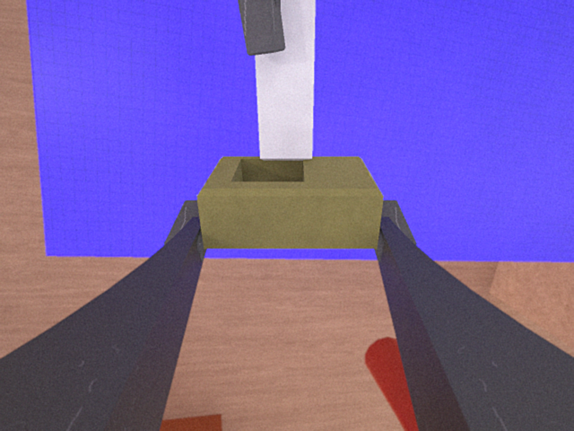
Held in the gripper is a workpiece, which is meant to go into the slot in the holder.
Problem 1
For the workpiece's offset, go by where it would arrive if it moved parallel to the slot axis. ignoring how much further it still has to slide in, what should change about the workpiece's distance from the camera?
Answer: make it closer
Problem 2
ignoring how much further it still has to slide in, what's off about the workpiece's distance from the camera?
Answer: it's too far
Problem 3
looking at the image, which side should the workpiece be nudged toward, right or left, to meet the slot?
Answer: left
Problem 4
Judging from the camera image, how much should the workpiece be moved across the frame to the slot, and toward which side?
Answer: 4.9 mm toward the left
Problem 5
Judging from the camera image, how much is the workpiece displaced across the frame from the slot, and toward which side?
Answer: 4.9 mm toward the right
